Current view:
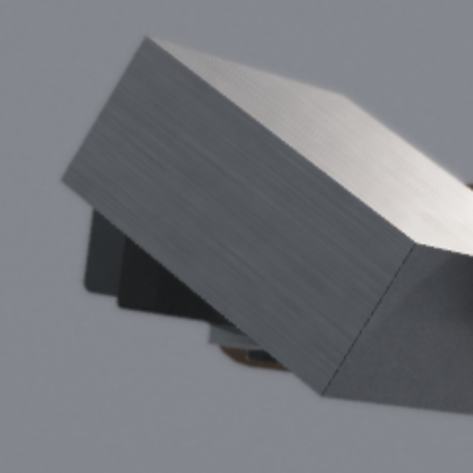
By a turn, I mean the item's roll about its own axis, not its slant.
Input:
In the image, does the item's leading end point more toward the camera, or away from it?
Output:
toward
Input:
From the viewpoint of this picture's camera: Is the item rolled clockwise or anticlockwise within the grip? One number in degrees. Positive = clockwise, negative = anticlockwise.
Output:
+29
